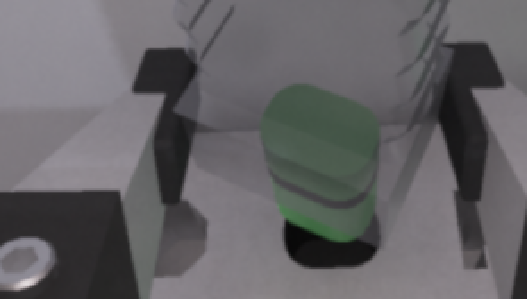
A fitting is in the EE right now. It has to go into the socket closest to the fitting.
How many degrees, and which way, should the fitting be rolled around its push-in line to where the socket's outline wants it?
26° counterclockwise.
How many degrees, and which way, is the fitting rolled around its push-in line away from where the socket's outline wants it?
26° clockwise.
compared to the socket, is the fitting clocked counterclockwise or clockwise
clockwise
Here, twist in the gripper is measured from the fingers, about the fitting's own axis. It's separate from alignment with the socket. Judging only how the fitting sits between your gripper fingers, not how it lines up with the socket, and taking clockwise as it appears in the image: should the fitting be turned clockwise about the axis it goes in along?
No
